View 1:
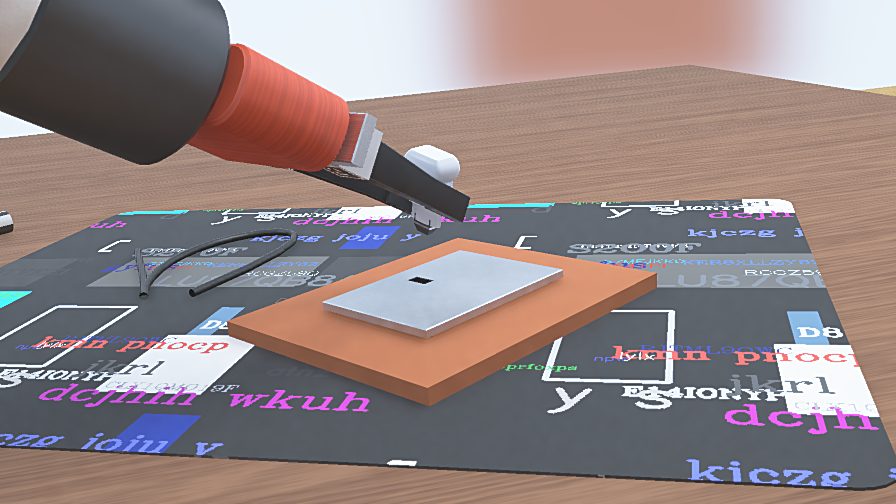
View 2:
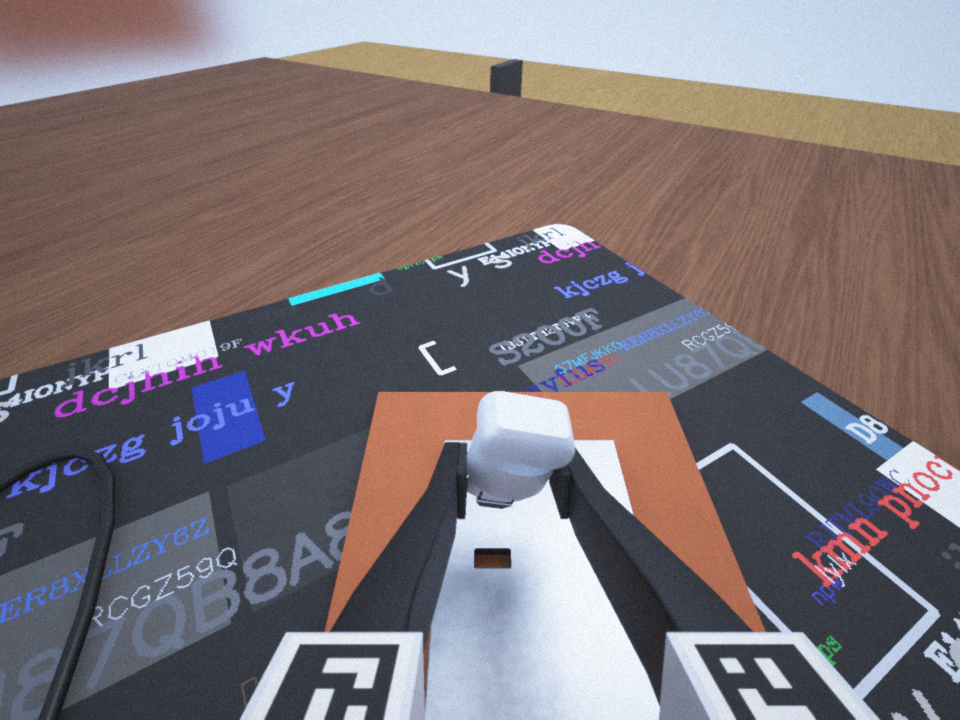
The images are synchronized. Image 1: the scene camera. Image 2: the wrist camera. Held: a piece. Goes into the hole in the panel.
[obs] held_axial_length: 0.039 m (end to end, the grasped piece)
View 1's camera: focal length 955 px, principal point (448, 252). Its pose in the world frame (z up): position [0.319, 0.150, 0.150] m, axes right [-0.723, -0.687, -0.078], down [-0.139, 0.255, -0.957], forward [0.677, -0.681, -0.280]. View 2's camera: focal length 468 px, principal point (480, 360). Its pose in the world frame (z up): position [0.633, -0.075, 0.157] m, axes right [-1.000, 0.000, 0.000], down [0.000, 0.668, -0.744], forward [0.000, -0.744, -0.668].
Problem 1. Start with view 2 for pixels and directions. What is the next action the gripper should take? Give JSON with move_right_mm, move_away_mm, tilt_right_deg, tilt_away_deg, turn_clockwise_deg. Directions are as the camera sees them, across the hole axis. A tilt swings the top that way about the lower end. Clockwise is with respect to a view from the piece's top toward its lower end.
{"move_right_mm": 1.2, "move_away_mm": -6.2, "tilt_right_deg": -14, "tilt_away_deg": -1, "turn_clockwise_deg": 0}
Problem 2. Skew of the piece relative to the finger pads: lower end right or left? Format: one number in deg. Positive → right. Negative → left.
-14
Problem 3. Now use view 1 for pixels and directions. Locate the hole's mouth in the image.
(420, 280)
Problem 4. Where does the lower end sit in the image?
(424, 232)
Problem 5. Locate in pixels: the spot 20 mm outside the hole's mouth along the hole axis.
(416, 239)
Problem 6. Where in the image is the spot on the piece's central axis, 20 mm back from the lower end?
(428, 192)
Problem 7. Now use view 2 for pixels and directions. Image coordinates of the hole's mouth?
(492, 558)
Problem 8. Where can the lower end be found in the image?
(490, 502)
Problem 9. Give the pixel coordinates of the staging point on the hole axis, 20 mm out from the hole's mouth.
(493, 525)
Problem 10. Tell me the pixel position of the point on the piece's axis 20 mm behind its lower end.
(509, 461)
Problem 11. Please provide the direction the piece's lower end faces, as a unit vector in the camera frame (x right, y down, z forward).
[-0.24, 0.73, 0.64]
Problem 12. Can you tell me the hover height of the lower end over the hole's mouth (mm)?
21.8
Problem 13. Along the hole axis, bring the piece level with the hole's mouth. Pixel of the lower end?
(489, 539)
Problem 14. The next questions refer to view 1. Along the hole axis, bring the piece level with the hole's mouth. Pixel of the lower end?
(428, 276)
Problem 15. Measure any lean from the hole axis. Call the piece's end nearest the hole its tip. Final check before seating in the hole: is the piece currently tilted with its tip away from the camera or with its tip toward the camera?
It is tilted with its tip 10° away from the camera.
